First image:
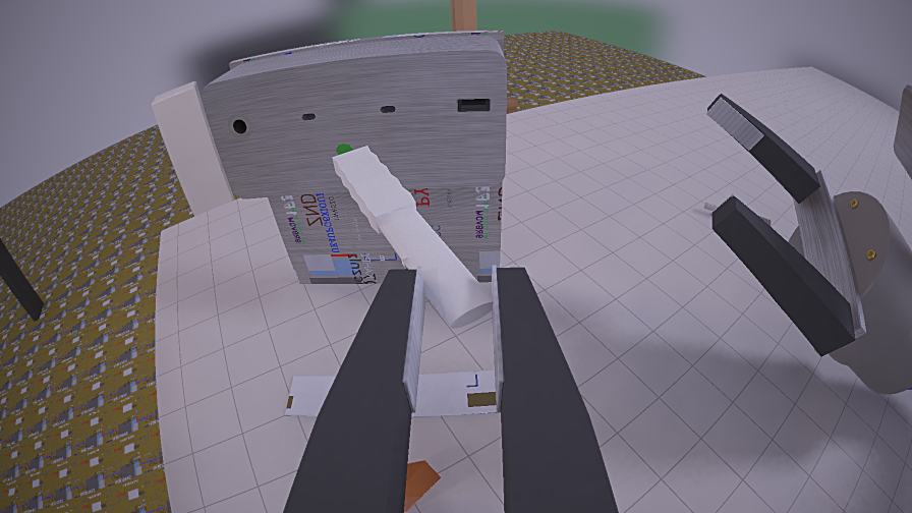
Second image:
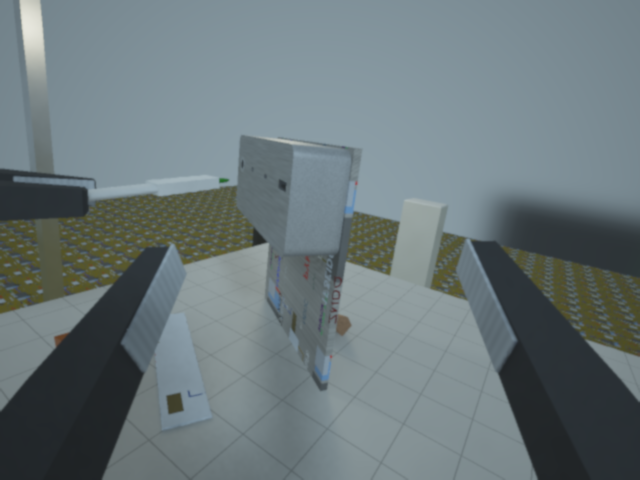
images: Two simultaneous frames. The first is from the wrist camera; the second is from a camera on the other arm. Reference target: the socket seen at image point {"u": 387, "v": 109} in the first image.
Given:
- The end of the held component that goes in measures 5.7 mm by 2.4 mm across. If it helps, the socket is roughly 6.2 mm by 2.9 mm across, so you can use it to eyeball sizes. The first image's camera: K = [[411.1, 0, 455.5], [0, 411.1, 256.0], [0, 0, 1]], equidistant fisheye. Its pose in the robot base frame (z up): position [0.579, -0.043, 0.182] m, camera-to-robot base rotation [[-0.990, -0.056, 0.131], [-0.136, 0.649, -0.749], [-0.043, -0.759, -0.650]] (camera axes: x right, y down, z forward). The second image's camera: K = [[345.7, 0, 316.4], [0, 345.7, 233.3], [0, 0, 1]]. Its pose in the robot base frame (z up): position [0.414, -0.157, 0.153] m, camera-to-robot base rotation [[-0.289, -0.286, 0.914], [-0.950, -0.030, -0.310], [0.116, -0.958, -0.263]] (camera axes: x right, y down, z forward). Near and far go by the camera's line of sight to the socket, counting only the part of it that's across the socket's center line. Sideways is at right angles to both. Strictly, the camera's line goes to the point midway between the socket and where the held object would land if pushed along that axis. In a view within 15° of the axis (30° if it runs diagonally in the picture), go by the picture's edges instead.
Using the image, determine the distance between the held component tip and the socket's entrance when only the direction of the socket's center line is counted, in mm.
20.0 mm

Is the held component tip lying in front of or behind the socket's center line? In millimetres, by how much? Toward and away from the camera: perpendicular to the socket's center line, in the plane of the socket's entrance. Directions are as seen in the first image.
behind, 13.2 mm

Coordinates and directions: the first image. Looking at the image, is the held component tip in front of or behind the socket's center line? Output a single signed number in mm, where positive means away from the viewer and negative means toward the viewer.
+13.2

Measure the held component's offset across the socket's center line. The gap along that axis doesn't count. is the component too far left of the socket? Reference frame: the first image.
yes

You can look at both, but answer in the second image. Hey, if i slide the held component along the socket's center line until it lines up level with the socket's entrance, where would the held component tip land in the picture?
(258,181)

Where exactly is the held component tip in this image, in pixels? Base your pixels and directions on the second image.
(227,179)

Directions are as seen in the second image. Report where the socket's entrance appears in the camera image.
(265,176)

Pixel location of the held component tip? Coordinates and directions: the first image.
(341,145)

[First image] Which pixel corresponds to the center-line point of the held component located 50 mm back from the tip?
(395,215)

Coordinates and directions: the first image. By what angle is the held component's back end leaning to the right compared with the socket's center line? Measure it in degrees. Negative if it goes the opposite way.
+28

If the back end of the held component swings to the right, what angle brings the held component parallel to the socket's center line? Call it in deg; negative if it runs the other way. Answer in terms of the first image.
-28

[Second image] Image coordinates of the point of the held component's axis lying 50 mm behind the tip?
(153,188)

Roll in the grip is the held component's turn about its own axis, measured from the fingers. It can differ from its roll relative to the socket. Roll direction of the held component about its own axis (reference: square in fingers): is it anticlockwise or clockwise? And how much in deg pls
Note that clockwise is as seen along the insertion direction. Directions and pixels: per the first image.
clockwise, 1°

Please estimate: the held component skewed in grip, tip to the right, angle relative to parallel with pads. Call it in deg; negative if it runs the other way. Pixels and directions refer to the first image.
-32

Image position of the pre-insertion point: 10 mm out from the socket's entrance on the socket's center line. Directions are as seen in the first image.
(383,118)

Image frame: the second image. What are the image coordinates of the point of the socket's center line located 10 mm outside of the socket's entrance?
(249,175)

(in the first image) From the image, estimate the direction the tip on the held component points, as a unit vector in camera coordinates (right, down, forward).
[-0.51, -0.59, 0.63]

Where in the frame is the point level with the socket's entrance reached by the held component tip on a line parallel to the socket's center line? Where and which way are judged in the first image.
(353,124)

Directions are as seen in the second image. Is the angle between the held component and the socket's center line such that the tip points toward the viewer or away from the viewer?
away

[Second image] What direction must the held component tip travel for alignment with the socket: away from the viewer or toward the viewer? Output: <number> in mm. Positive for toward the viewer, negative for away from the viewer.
+15.6

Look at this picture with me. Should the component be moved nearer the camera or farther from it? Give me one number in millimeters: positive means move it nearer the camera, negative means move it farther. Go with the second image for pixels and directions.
+15.6 mm
